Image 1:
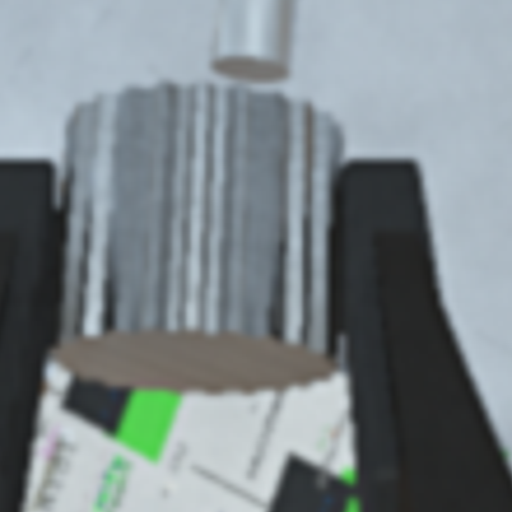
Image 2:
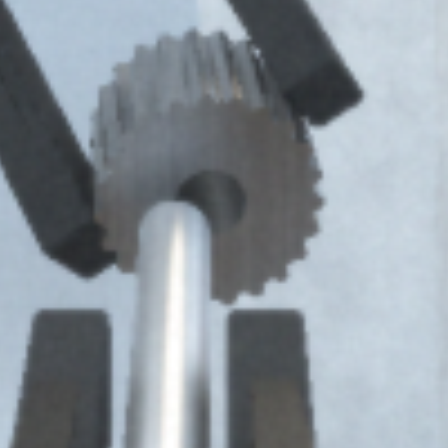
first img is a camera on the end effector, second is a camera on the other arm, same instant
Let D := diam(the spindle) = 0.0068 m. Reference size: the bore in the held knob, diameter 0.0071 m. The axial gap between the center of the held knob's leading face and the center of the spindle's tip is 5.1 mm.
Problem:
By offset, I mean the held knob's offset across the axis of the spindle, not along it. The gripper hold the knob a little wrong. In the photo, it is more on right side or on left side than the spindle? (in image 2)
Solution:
Right side

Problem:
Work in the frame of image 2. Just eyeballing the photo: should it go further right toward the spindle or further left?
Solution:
It should go further left.

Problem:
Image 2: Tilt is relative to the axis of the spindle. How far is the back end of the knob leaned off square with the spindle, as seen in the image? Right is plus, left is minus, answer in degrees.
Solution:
-5°

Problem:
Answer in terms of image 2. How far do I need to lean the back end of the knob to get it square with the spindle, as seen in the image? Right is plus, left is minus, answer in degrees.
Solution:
5°

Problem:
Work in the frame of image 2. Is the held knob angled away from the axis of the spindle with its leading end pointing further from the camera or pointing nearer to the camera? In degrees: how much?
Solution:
nearer, 1 degree

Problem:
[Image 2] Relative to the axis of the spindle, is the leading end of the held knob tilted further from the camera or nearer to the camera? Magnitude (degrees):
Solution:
nearer, 1 degree
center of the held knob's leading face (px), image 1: (204, 129)
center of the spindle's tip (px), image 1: (250, 69)
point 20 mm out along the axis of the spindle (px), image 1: (222, 313)
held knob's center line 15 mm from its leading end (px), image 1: (196, 313)
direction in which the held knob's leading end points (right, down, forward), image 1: [0.04, -0.87, 0.50]
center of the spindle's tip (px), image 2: (174, 232)
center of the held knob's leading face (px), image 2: (210, 203)
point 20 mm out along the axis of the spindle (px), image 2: (178, 145)
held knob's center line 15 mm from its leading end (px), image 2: (198, 142)
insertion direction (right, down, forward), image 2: [0.01, 0.28, -0.96]
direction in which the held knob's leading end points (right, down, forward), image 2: [0.09, 0.27, -0.96]
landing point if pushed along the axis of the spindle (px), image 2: (210, 226)
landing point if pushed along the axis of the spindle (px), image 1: (212, 70)

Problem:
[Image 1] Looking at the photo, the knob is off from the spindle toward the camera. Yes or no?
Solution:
No

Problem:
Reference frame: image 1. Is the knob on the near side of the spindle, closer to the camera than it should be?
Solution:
No
